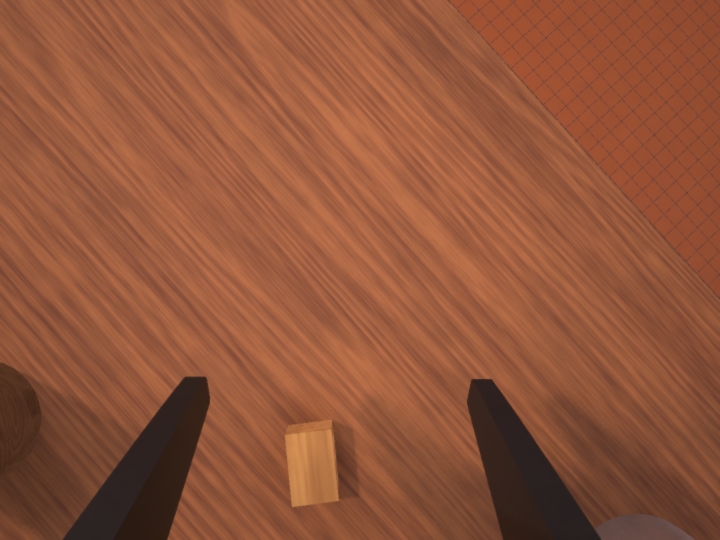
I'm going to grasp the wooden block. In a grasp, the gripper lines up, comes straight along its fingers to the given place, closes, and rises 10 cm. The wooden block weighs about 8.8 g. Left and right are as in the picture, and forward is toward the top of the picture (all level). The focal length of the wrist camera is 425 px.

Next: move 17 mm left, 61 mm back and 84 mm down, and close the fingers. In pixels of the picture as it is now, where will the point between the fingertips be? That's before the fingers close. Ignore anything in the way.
[310, 468]

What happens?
It's held firmly, and lifts cleanly.
